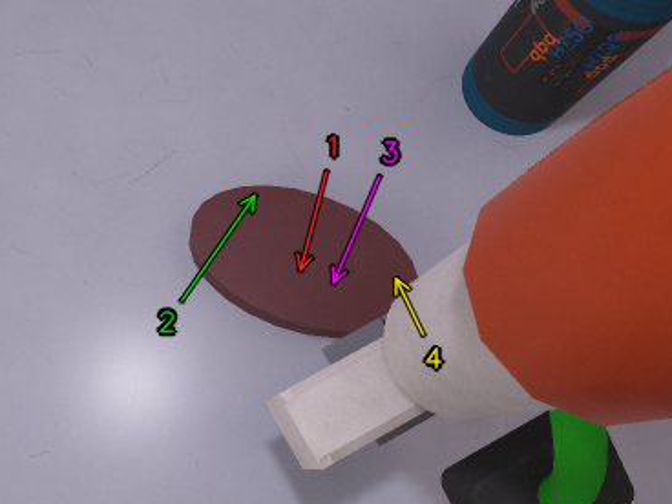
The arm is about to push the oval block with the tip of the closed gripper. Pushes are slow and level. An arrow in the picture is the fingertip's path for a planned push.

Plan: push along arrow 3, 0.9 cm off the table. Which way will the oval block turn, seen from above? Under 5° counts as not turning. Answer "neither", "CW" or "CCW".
CW
